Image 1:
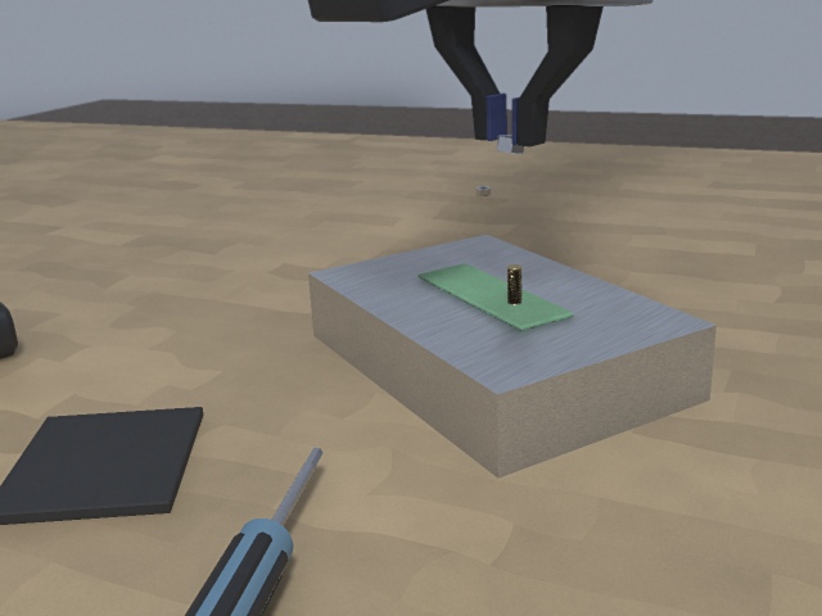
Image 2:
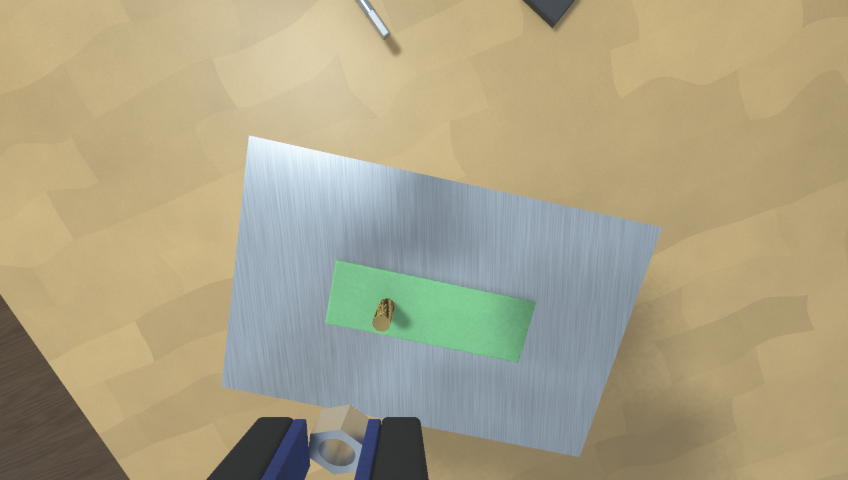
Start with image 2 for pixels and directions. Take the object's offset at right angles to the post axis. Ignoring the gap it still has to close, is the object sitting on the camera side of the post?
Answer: Yes

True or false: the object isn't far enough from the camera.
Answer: True

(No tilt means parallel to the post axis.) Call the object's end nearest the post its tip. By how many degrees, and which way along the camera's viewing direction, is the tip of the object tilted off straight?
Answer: 11° toward the camera

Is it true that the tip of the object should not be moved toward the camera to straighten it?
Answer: Yes

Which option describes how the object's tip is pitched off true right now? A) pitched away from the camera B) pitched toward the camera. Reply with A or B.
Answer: B
